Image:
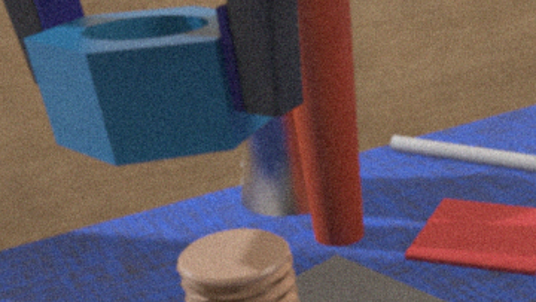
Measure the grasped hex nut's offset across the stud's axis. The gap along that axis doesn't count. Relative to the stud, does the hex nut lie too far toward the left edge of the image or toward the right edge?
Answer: It lies too far toward the left edge.

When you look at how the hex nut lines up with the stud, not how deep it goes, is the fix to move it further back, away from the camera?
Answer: No

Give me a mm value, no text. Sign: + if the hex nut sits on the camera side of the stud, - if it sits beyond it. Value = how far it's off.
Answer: -20

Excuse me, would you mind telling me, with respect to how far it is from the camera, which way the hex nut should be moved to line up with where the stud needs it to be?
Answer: Nearer the camera

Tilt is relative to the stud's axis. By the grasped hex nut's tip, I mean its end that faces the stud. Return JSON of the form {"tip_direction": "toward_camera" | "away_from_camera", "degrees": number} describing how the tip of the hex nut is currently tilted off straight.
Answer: {"tip_direction": "toward_camera", "degrees": 3}

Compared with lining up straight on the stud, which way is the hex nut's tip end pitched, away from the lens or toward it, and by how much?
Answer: Toward the lens, 3°

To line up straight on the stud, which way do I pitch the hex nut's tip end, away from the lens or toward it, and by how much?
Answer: Away from the lens, 3°
